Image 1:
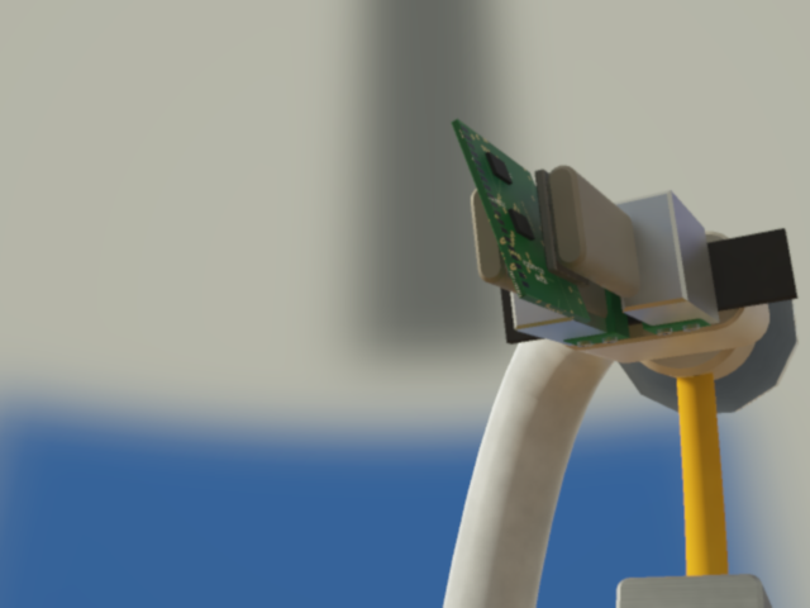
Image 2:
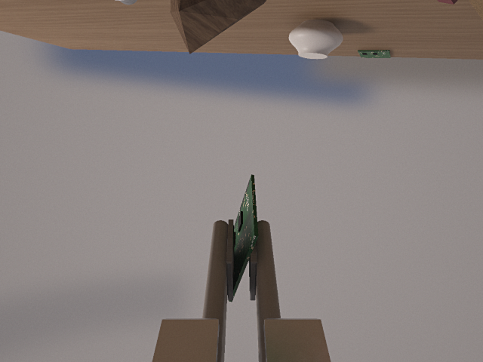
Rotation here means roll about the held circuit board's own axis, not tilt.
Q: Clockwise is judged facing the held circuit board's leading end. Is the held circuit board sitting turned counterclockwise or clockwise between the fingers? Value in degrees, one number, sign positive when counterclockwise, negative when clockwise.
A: +15
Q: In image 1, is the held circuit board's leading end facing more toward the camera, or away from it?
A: toward
